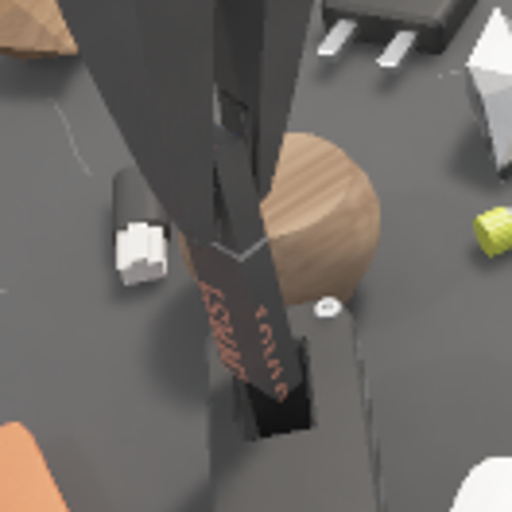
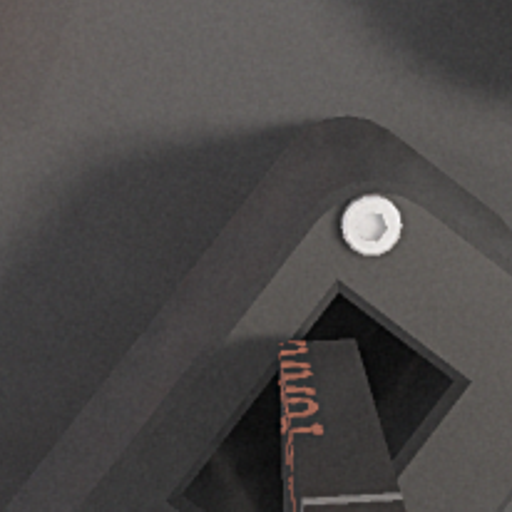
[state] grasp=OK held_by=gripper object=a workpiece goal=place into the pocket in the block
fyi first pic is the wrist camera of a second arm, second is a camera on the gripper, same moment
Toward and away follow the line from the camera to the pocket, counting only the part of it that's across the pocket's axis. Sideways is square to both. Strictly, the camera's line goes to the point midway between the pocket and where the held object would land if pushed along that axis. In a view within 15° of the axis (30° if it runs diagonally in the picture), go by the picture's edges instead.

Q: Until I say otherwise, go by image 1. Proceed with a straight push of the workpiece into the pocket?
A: Not yet. Roll the workpiece 40 deg clockwise, as seen from its rear end. Then slide it straight in.
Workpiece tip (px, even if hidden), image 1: (263, 375)
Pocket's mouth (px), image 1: (273, 388)
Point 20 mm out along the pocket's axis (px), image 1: (257, 327)
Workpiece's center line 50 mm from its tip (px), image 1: (218, 209)
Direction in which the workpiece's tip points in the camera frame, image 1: [0.02, 0.76, 0.65]
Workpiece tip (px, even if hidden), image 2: (319, 429)
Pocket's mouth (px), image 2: (319, 440)
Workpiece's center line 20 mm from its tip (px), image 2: (332, 502)
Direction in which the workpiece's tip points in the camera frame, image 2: [-0.08, 0.00, 1.00]
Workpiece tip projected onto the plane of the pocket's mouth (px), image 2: (317, 419)
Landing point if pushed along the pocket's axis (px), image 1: (265, 384)
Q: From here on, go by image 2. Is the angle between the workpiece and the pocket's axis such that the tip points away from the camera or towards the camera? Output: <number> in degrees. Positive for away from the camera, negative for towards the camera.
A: 0
